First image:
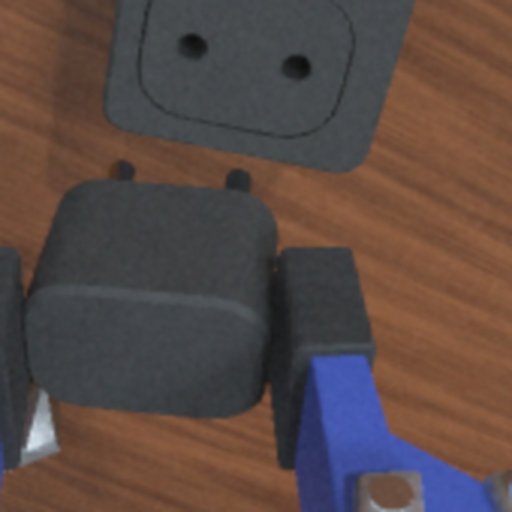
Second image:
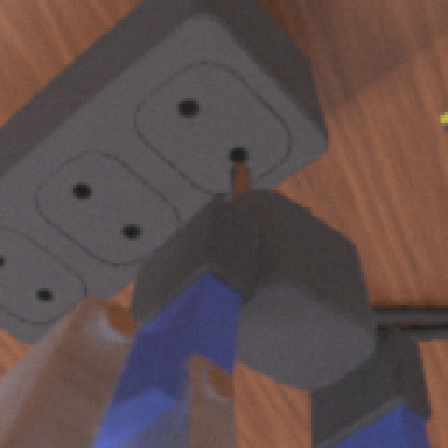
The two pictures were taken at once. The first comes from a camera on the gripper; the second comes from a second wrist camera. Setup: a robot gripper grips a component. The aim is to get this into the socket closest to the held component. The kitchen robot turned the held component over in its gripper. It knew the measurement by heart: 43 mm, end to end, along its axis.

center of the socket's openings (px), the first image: (244, 58)
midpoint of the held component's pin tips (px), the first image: (180, 173)
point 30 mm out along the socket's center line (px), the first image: (235, 149)
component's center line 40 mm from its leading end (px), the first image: (146, 344)
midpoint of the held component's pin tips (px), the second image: (271, 191)
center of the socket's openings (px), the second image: (214, 133)
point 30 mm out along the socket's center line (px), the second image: (216, 209)
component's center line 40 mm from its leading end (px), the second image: (290, 329)
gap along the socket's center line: 0.025 m
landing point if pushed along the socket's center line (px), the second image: (264, 129)
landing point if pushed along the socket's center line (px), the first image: (194, 97)
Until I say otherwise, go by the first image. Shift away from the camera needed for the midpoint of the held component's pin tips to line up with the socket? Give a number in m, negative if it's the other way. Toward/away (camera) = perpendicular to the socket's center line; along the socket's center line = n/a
-0.009
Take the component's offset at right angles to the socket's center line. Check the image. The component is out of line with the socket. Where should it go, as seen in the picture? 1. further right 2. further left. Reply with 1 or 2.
1
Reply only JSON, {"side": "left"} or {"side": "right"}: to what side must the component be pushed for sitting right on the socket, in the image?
{"side": "right"}
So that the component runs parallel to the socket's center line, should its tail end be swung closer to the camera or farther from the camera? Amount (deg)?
0.0°
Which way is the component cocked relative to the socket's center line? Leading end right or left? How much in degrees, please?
right, 0.6°
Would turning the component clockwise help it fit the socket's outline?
Yes.
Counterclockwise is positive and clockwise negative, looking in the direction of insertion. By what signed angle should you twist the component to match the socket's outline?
-8.5°
